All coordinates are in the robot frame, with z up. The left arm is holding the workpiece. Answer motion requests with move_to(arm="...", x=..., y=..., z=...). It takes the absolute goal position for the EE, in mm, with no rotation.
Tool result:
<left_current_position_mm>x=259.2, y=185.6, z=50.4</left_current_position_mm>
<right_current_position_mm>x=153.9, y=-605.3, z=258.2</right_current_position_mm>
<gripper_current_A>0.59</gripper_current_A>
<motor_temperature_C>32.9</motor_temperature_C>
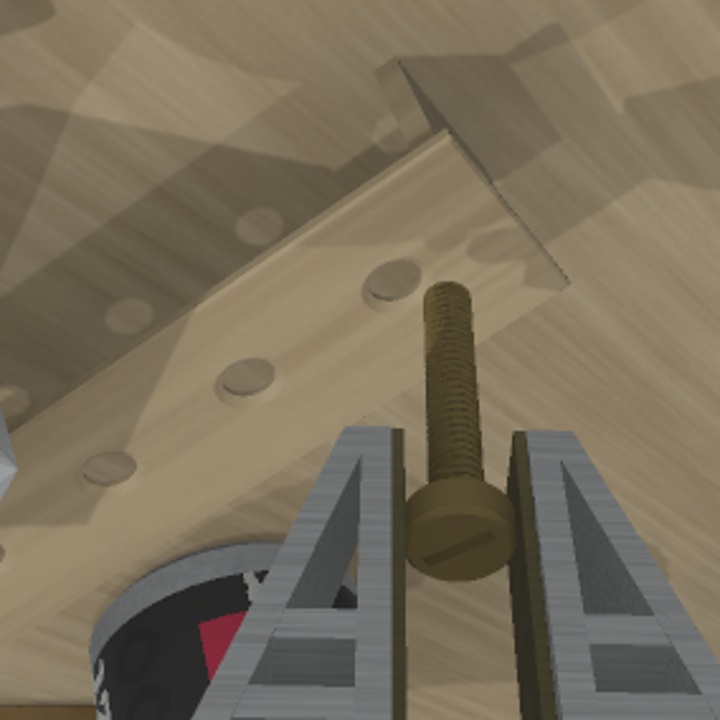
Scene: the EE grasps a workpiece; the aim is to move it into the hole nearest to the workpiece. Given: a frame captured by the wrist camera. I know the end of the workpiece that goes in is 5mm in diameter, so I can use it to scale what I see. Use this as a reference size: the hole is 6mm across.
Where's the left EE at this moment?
x=259.2, y=185.6, z=50.4

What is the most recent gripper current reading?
0.59 A
